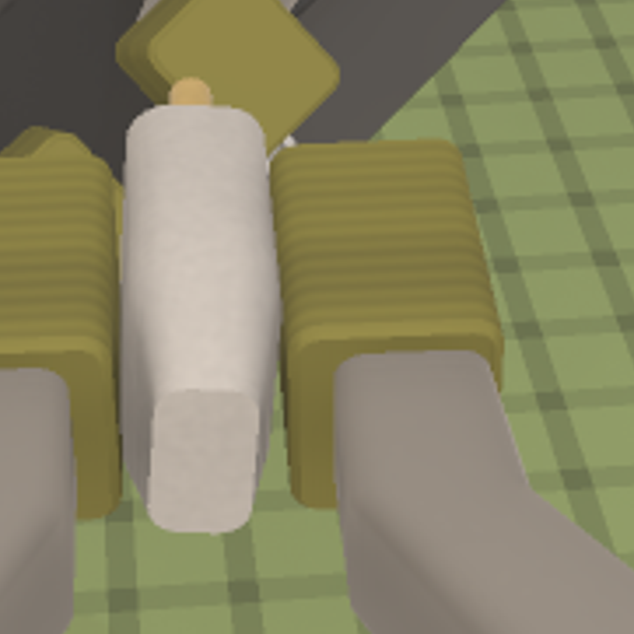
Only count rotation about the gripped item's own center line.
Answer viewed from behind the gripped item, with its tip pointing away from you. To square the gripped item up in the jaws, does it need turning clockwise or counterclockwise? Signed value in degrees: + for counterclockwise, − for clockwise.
+5

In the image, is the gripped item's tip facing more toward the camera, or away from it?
Away
